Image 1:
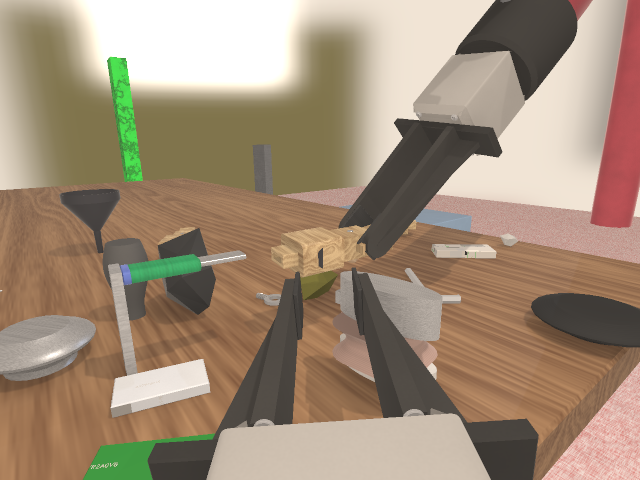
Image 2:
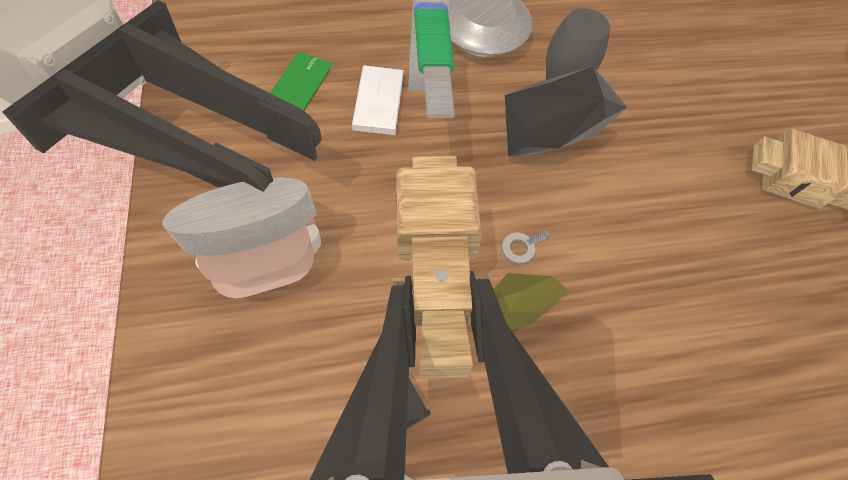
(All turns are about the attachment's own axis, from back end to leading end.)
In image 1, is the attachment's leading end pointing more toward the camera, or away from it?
Toward

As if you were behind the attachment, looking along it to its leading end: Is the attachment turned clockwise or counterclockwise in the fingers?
Clockwise
